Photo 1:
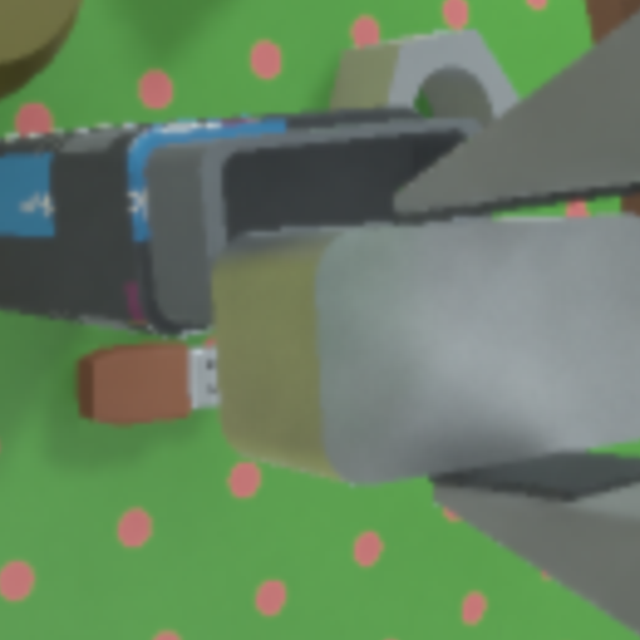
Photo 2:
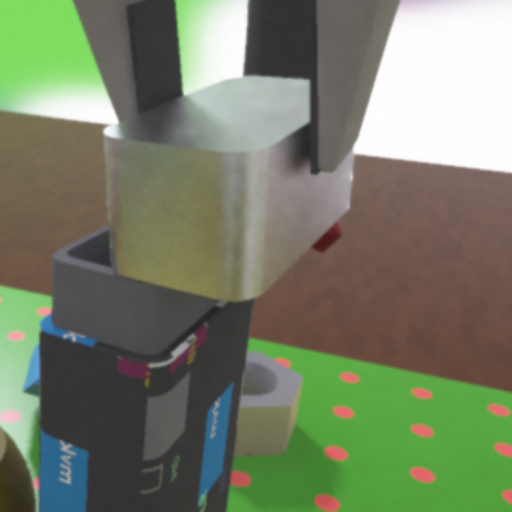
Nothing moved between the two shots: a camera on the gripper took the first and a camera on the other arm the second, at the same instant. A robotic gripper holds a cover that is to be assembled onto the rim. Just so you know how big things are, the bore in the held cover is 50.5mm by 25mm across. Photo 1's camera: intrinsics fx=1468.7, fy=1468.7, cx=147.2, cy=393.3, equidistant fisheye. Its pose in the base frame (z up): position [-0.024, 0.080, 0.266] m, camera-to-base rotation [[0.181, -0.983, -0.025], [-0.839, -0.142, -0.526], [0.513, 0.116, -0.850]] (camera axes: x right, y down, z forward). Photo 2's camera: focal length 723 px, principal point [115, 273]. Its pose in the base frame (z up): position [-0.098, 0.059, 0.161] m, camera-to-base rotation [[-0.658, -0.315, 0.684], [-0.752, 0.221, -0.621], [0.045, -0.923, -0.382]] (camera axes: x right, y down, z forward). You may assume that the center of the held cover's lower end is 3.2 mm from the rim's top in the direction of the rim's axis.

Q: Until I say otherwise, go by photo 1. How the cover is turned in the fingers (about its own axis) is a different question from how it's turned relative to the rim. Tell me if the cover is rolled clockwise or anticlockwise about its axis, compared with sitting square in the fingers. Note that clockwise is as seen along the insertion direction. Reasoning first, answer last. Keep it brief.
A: Across its leading end, its midline runs from [388, 223] to [397, 439]
Square in the fingers, that would run from [382, 224] to [403, 438]
So it's rolled about 4° clockwise
Final answer: Clockwise
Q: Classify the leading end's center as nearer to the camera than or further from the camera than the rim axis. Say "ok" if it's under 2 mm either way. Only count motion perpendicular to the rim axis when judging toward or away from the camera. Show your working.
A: Photo 1: leading end at [393, 332], rim at [359, 216]
Photo 2: leading end at [238, 233], rim at [162, 234]
Let g be the gap along the axis, d the offset away from photo 1's camera, and s the offset downward in photo 1
s ≈ 15.1 mm
In photo 1 it looks 5.0 mm out along the axis: 0.63 g + 0.77 d - 0.05 s = 5.0
In photo 2 it looks 1.3 mm out along the axis: 0.94 g + 0.26 d - 0.2 s = 1.3
Solving: g = 3.3 mm, d = 4.8 mm
Final answer: Further
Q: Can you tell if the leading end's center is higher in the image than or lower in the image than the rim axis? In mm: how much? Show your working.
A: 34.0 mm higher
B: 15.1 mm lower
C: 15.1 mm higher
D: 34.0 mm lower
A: Leading end at [393, 332], rim at [359, 216]
Gap along the axis ≈ 3.2 mm
Pushed straight on, it lands at [378, 330]
Its miss has a component of 111.6 px toward the bottom of the picture
Scale that way ≈ 7.39 px/mm
Offset = 111.6 / 7.39 = 15.1 mm
Final answer: B
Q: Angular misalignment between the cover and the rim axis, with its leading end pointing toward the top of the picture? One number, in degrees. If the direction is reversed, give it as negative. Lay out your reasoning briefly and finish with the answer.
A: Leading end at [393, 332]
20 mm back along its center line: [485, 339]
If it were straight, that would be at [497, 345]
The difference has a component of 5.1 px toward the top of the picture
At about 8.08 px/mm, that's 5.1 / 8.08 = 0.6 mm
Its rear end leans asin(0.6 / 20) = 2° that way, so its leading end points toward the bottom of the picture
Final answer: -2
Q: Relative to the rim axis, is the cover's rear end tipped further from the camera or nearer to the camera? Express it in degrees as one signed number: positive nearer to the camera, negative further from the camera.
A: 6
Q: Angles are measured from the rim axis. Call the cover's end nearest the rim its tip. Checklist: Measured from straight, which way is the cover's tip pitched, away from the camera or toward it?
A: The tip is pitched 6° away from the camera.
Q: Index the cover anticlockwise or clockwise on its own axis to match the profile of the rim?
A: Anticlockwise
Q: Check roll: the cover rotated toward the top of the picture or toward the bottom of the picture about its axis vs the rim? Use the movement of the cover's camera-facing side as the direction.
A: Up
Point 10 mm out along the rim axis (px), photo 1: [408, 218]
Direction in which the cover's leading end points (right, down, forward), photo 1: [-0.43, -0.08, 0.90]
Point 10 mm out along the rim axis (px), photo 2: [165, 187]
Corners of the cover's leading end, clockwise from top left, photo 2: [97, 271], [232, 182], [356, 202], [248, 309]
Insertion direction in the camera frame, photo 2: [-0.04, 0.92, 0.38]
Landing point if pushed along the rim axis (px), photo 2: [237, 248]
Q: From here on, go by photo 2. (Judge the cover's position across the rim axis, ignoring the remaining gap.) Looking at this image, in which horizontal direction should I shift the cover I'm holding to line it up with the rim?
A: To the left.
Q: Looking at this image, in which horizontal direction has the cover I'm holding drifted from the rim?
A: To the right.
